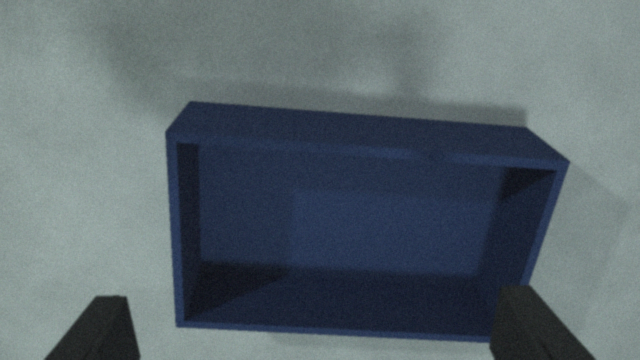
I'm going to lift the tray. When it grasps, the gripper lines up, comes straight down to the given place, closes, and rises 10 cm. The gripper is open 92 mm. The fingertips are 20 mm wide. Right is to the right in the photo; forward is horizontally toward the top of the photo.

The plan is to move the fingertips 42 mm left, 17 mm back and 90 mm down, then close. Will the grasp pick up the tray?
Yes.
